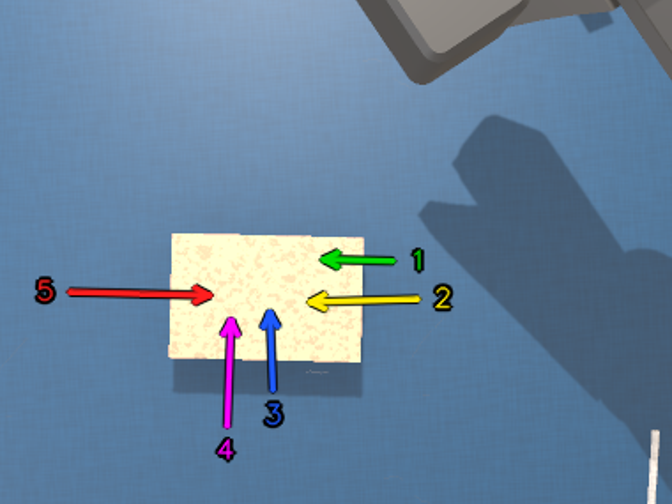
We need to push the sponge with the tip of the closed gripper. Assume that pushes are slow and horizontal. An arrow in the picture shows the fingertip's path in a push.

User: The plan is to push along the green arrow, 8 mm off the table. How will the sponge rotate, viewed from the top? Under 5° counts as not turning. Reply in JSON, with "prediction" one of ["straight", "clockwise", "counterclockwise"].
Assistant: {"prediction": "counterclockwise"}

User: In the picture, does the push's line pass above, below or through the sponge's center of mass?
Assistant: Above it

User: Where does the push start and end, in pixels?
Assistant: From (392, 261) to (323, 259)
